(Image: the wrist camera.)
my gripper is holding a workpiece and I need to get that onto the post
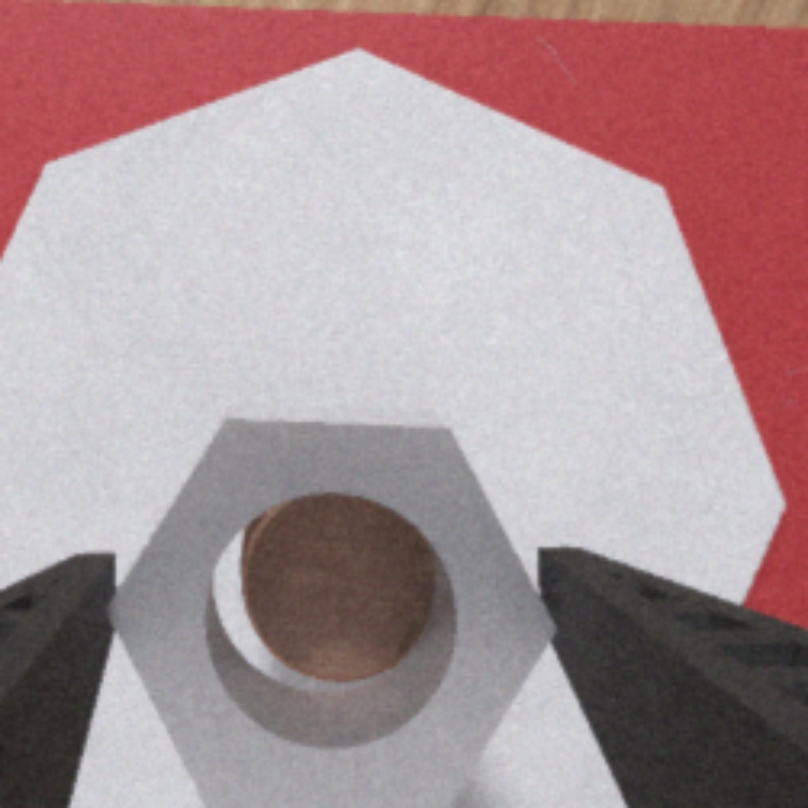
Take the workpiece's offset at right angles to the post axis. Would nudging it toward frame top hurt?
Yes
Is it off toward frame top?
Yes
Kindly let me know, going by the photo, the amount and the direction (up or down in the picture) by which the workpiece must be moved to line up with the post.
Down, 1.3 mm
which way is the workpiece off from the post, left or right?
left
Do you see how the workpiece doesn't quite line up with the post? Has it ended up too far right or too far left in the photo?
It's ended up too far left.
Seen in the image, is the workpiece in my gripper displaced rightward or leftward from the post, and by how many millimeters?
Leftward, 2.1 mm
